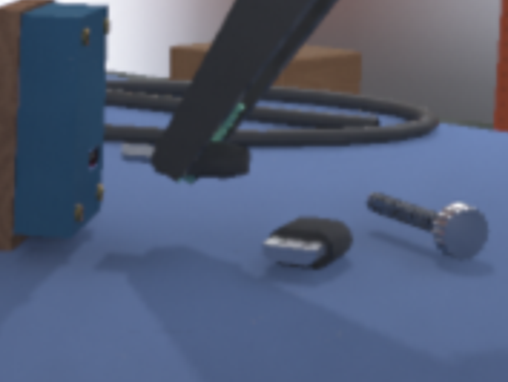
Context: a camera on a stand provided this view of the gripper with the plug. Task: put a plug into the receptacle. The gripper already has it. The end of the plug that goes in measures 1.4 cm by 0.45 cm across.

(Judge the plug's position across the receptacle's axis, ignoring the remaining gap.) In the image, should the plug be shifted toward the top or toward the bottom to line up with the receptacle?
Toward the bottom
